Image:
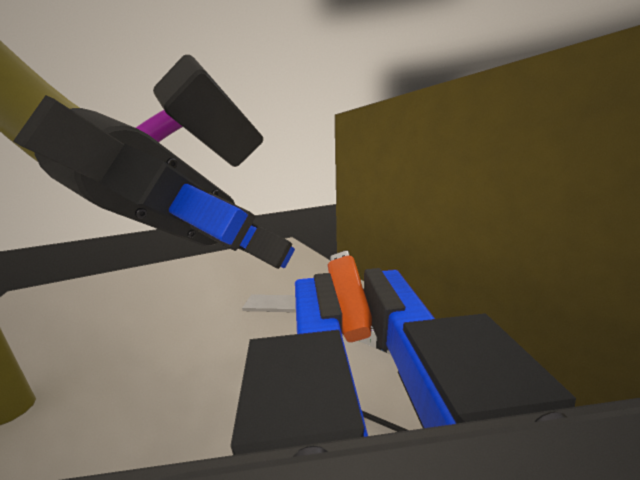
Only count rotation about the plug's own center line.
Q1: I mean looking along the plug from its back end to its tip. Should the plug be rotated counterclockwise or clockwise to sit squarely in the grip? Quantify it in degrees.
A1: Clockwise, 18°
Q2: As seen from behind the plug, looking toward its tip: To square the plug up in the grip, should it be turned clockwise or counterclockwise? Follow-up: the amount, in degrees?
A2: Clockwise, 18°
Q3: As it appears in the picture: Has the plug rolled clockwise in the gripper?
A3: No
